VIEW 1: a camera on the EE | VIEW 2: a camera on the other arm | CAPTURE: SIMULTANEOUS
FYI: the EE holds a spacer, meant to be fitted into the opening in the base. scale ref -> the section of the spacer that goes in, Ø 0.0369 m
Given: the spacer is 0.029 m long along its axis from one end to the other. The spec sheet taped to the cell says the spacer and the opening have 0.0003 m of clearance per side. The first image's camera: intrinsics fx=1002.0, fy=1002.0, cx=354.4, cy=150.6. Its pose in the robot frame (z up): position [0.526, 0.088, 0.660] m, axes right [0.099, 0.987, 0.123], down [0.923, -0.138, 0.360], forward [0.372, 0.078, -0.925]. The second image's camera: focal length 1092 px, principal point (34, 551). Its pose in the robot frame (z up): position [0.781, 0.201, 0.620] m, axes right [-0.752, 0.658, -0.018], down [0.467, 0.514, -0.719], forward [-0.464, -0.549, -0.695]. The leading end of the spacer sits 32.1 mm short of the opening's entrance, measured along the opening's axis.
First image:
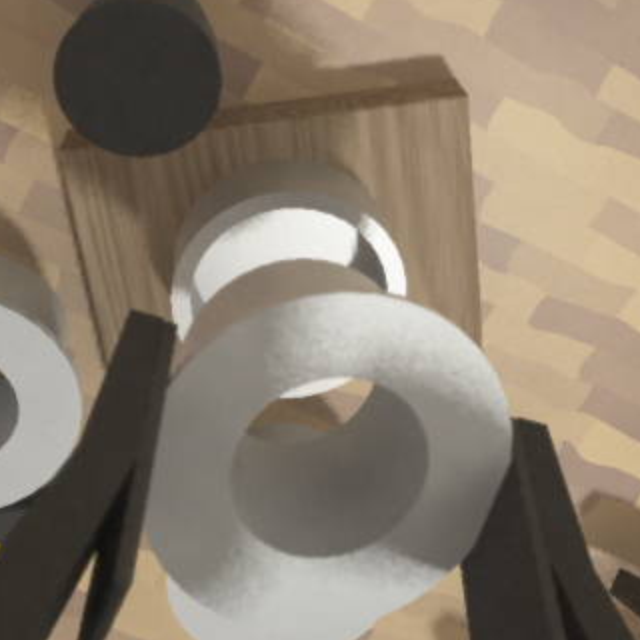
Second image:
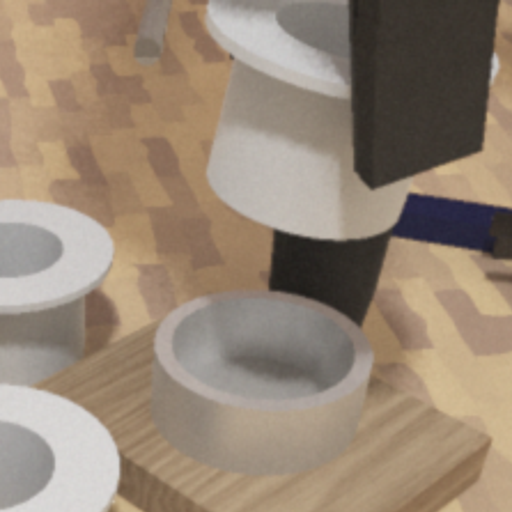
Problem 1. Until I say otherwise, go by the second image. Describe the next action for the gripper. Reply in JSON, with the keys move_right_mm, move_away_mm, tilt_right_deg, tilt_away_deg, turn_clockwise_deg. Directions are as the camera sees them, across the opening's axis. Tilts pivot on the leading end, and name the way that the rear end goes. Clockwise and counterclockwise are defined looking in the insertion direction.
{"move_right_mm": -3.1, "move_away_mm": -5.1, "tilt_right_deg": -8, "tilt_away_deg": -1, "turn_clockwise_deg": 0}
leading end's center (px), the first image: (295, 367)
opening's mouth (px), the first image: (290, 298)
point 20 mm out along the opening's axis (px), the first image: (297, 357)
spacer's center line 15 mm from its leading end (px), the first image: (312, 416)
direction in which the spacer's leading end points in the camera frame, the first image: [-0.22, -0.26, 0.94]
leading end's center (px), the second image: (303, 188)
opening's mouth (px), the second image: (262, 346)
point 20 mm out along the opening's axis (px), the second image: (275, 258)
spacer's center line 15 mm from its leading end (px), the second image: (327, 110)
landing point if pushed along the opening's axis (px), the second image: (279, 334)
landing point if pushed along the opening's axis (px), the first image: (284, 271)
